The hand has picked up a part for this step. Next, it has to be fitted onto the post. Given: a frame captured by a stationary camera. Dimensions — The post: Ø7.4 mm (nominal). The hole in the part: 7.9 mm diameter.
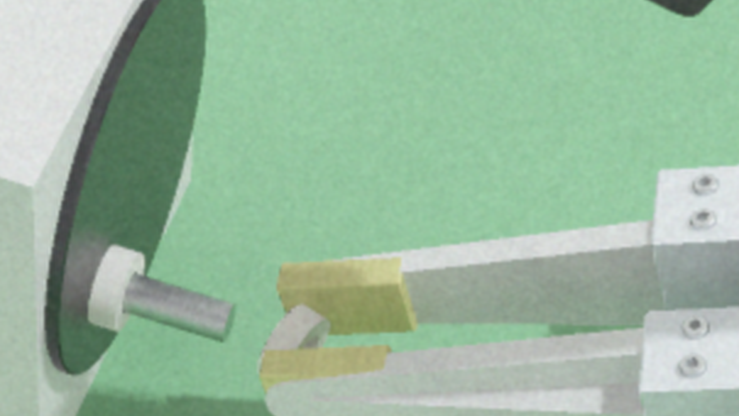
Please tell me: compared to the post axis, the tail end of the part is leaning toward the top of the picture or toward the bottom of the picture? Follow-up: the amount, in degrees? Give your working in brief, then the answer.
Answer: Leading end at (280, 339)
10 mm back along its center line: (327, 368)
If it were straight, that would be at (334, 355)
The difference has a component of 14.5 px toward the bottom of the picture
At about 5.69 px/mm, that's 14.5 / 5.69 = 2.5 mm
Its tail end leans asin(2.5 / 10) = 14° that way, so its leading end points toward the top of the picture
Final answer: down, 14 degrees
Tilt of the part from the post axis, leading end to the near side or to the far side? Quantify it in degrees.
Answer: far side, 8 degrees
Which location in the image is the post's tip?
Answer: (229, 323)
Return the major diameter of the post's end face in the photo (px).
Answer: 41 px
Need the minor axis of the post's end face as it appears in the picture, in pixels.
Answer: 7 px
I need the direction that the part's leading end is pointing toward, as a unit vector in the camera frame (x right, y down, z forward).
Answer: [-0.79, -0.51, 0.33]
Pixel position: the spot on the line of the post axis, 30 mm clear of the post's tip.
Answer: (390, 372)
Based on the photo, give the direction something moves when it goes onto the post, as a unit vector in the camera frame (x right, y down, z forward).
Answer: [-0.93, -0.29, 0.21]
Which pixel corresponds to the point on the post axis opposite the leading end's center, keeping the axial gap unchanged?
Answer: (280, 339)
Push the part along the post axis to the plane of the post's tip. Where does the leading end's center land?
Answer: (229, 323)
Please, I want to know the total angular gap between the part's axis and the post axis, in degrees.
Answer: 17 degrees
